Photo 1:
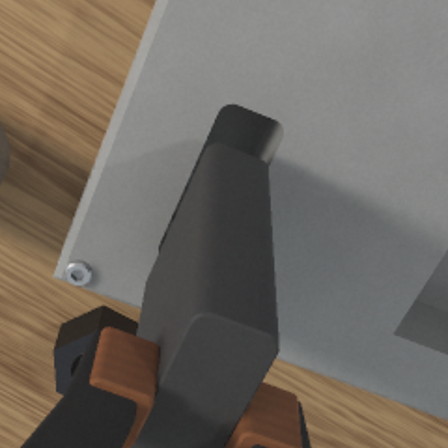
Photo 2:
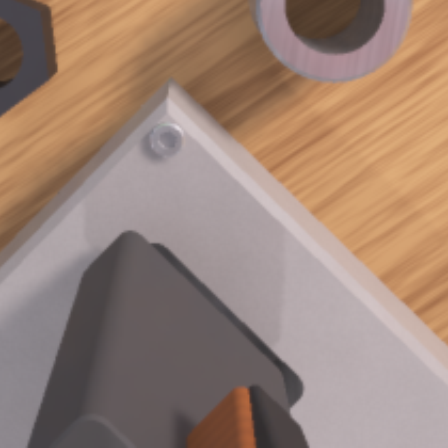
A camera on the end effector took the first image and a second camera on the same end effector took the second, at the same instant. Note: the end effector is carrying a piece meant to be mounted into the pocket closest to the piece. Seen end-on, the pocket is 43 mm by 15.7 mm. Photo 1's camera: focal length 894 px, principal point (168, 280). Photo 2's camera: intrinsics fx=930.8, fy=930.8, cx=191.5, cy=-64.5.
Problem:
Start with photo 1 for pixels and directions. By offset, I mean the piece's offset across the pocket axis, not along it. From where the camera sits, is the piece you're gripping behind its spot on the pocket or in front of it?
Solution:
Behind

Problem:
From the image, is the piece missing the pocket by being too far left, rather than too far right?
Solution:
Yes
